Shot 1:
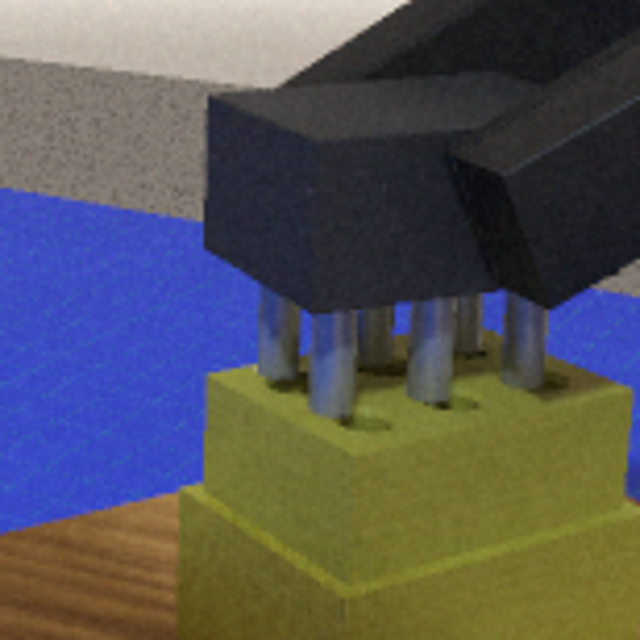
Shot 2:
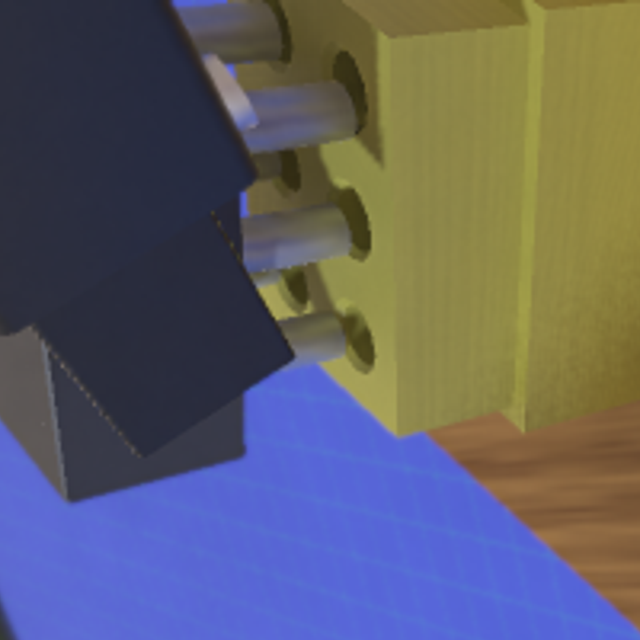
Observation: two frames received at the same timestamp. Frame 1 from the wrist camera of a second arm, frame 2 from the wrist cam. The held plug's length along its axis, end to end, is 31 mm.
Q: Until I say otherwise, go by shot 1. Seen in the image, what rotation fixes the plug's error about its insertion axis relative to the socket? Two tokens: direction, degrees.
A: anticlockwise 8
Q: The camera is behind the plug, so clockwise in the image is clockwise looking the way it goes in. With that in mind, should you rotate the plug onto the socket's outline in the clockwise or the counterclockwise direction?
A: Rotate it in the counterclockwise direction.
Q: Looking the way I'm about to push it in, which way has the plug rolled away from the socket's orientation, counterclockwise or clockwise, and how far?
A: Clockwise, 8°.
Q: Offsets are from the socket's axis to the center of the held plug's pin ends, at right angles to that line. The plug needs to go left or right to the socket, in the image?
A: Right
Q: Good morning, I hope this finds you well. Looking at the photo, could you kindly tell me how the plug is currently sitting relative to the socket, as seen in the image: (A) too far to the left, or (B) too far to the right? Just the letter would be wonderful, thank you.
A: A
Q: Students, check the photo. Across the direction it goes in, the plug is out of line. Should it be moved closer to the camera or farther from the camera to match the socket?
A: Closer
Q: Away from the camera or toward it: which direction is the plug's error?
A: Away from the camera.
